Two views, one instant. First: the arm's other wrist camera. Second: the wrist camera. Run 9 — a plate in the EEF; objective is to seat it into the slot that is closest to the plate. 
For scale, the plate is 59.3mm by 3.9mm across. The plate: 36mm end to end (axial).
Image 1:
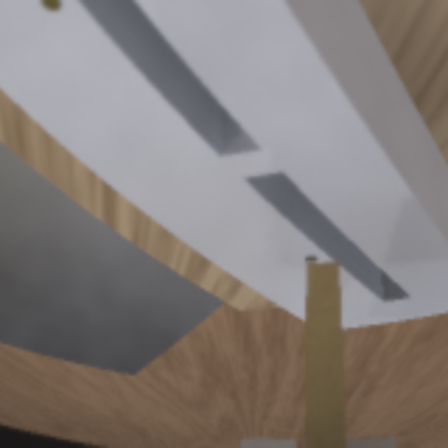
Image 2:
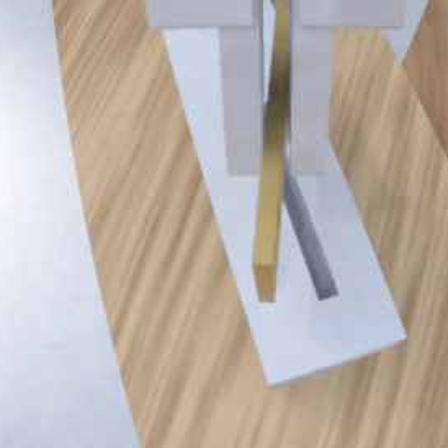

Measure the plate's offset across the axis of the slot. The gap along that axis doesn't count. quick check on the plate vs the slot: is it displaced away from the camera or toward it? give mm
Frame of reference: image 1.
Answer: away from the camera, 2.9 mm
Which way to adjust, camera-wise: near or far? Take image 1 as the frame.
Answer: Near.
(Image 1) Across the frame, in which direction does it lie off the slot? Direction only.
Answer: left
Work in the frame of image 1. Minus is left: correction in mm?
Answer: 4.3 mm
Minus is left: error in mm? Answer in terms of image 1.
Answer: -4.3 mm
